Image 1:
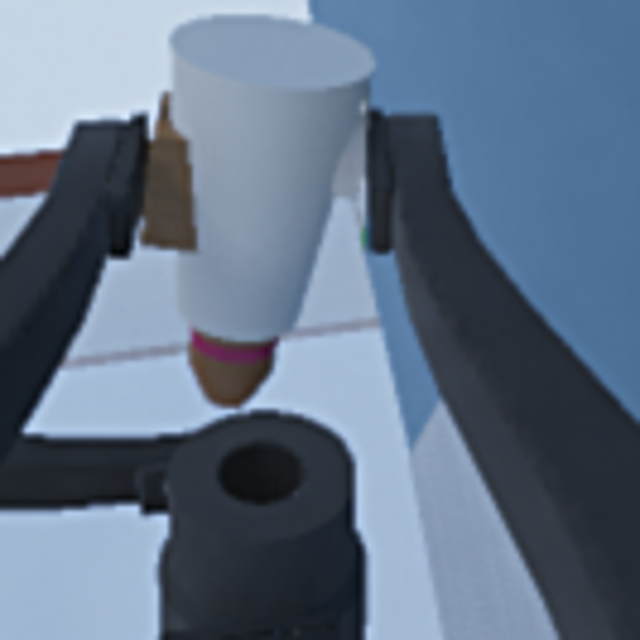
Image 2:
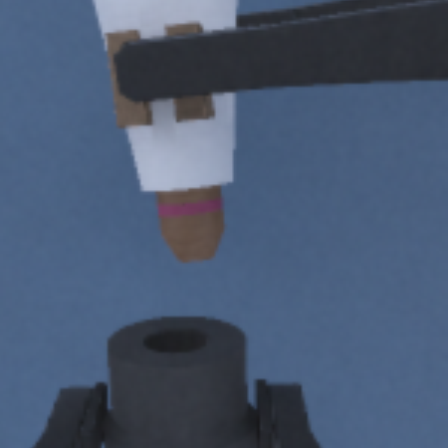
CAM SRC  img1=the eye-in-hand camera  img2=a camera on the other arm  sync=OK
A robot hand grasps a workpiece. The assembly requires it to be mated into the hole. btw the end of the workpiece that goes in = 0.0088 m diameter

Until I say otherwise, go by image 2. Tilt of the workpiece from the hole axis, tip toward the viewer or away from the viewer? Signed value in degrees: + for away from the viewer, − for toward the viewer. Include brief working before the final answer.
If it were straight, the workpiece would be seen about 73° from end-on
It's seen about 82° from end-on
Its rear end leans 82 - 73 = 9° away from the viewer, so its tip points toward the viewer
Answer: -9
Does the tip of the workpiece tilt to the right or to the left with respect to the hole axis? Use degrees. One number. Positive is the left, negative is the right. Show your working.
Tip at (196, 258)
30 mm back along its center line: (169, 31)
If it were straight, that would be at (188, 29)
The difference has a component of 18.0 px to the left
At about 7.85 px/mm, that's 18.0 / 7.85 = 2.3 mm
Its rear end leans asin(2.3 / 30) = 4° that way, so its tip points to the right
Answer: -4
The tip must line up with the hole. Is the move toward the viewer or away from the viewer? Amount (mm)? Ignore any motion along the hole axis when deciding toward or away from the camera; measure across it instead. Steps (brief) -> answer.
Image 2: tip at (196, 258), hole at (176, 340)
Image 1: tip at (226, 395), hole at (262, 471)
Let g be the gap along the axis, d the offset away from image 2's camera, and s the offset to the right in image 2
s ≈ 3.2 mm
In image 2 it looks 11.0 mm out along the axis: 0.93 g + 0.37 d = 11.0
In image 1 it looks -3.5 mm across the axis (right is positive): 0.98 d + 0.18 s = -3.5
Solving: g = 13.5 mm, d = -4.2 mm
Answer: away, 4.2 mm
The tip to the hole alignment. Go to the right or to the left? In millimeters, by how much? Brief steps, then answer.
Tip at (196, 258), hole at (176, 340)
Gap along the axis ≈ 13.5 mm
Pushed straight in, it lands at (199, 349)
Its miss has a component of 22.4 px to the right
Scale that way ≈ 6.95 px/mm
Offset = 22.4 / 6.95 = 3.2 mm
Answer: left, 3.2 mm
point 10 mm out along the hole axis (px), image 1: (261, 396)
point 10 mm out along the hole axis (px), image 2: (173, 274)
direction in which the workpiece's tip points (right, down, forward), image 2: [0.10, 0.97, 0.22]
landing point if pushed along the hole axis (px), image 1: (229, 498)
